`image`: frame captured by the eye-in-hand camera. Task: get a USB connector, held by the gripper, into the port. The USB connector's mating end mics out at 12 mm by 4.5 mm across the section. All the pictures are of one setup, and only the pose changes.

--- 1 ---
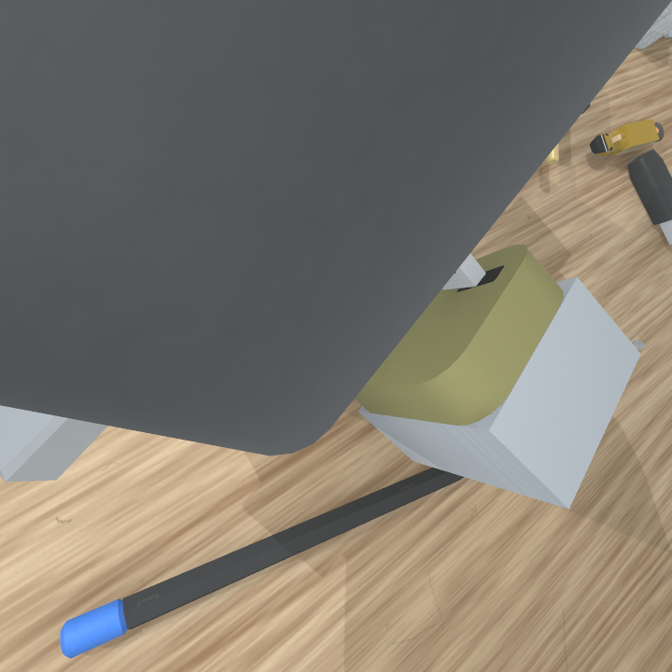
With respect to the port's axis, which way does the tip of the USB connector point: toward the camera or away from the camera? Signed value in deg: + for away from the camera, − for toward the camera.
4

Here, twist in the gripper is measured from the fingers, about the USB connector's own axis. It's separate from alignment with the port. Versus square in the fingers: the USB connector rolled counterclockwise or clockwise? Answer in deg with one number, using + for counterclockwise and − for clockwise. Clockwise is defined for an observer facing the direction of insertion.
0
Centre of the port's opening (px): [479, 279]
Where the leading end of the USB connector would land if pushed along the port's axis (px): [465, 284]

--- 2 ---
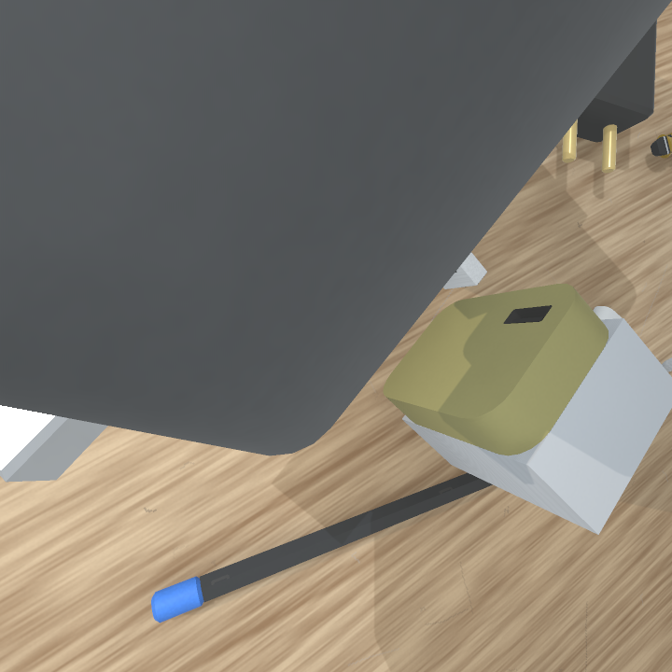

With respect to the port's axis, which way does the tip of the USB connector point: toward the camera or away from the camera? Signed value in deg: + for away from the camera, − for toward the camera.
3

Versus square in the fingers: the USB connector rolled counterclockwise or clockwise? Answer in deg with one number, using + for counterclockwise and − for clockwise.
0
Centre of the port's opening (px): [526, 315]
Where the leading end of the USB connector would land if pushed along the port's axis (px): [508, 328]

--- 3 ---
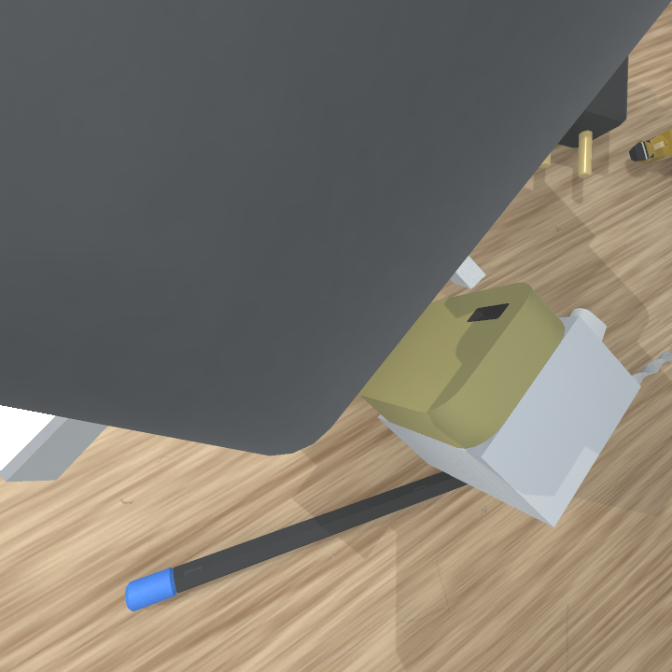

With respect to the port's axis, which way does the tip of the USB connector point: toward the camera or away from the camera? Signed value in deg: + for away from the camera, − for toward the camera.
2

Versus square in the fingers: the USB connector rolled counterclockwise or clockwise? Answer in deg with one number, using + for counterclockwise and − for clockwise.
-21
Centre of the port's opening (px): [487, 313]
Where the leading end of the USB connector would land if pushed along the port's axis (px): [498, 311]

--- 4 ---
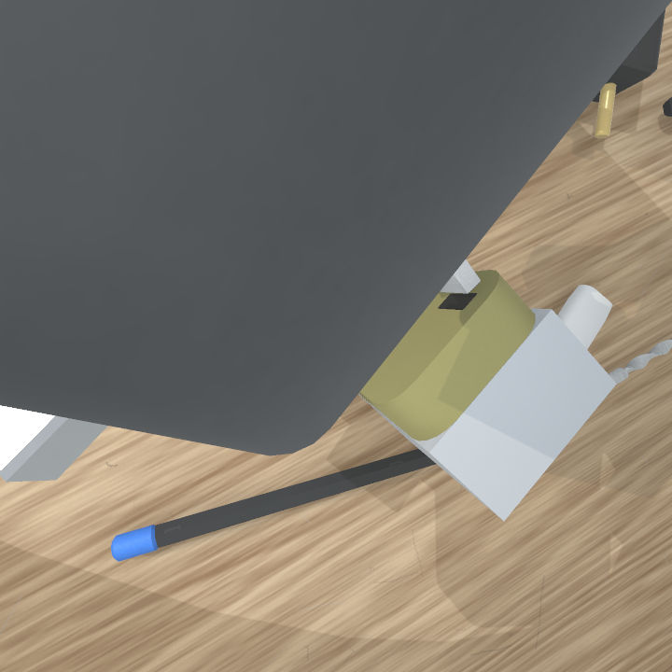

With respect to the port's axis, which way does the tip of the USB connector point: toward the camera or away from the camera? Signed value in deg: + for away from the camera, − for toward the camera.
2

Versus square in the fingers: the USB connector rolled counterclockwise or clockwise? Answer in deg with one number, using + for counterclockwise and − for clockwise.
-8
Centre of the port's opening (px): [456, 301]
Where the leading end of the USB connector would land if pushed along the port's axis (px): [464, 291]

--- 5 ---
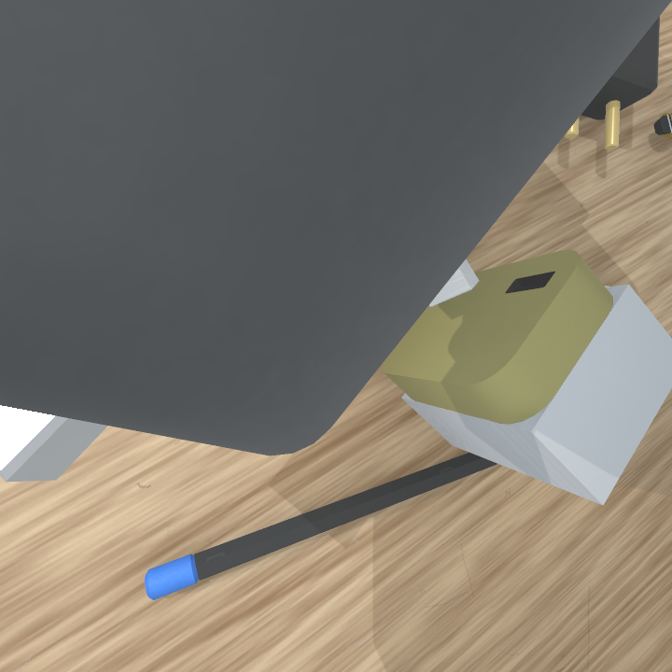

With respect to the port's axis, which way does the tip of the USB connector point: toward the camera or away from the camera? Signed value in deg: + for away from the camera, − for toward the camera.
-10

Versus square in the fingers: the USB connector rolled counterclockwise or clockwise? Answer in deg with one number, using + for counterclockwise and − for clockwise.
23
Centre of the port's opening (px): [528, 282]
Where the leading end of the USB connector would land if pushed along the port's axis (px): [486, 329]

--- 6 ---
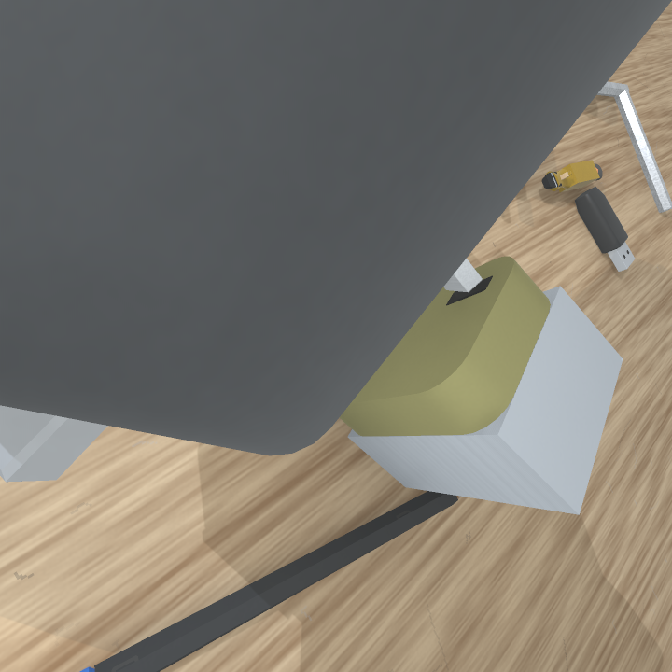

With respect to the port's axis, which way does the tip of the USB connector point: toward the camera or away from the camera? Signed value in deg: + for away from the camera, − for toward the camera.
-2

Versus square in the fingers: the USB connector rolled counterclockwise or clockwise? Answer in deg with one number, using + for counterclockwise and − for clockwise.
-14
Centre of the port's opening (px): [468, 291]
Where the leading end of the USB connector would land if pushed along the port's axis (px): [468, 290]

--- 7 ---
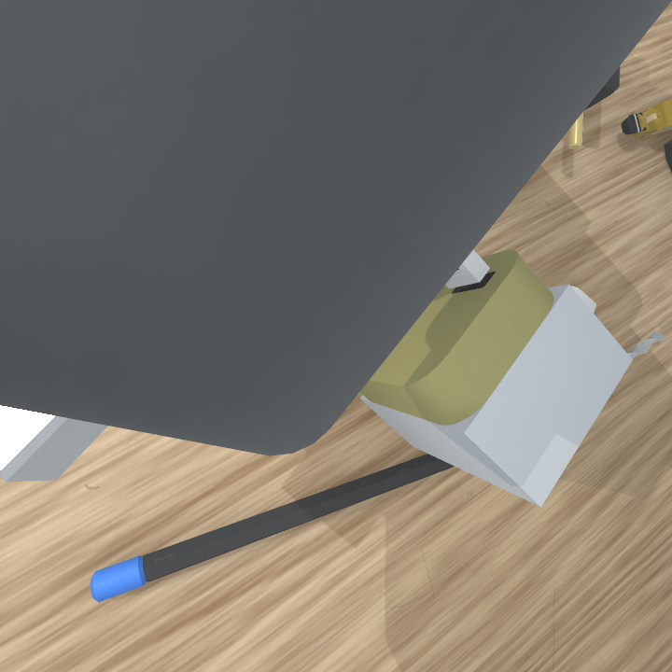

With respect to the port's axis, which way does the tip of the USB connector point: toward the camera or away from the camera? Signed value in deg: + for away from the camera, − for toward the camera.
0

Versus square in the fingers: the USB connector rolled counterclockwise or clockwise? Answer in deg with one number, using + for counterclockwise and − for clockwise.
0
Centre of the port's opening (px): [472, 283]
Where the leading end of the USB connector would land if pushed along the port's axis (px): [472, 283]

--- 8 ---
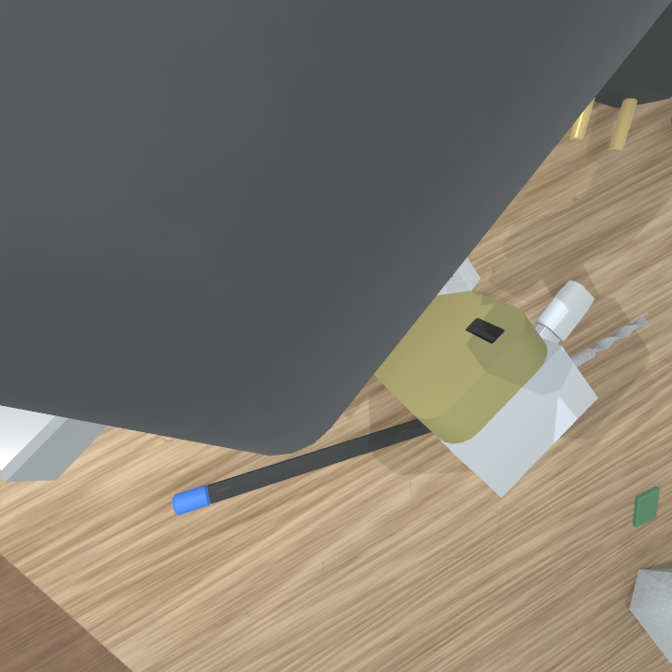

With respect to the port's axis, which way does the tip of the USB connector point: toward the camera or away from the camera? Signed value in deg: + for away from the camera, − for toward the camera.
-8

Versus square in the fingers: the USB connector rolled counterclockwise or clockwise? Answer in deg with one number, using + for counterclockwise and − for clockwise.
7
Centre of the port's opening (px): [484, 330]
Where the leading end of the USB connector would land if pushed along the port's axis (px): [501, 343]
